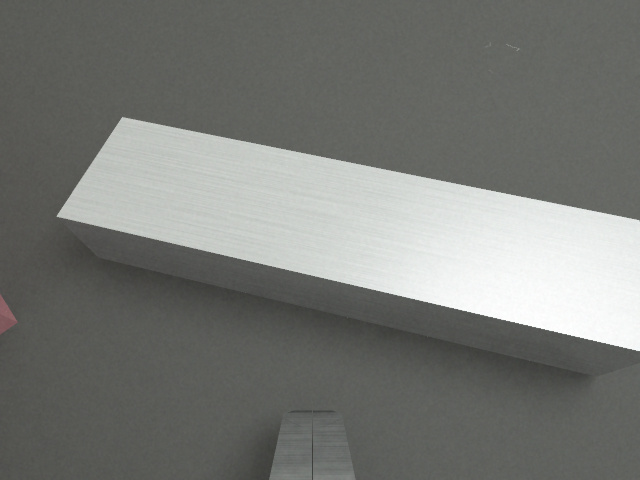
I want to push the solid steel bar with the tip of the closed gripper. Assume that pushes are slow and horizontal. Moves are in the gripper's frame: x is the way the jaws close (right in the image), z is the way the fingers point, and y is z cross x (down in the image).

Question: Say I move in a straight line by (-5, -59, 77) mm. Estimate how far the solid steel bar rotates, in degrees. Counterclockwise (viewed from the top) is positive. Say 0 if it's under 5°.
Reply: -40

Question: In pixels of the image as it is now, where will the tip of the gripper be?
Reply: (298, 129)

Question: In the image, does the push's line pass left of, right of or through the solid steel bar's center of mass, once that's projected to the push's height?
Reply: Left of it
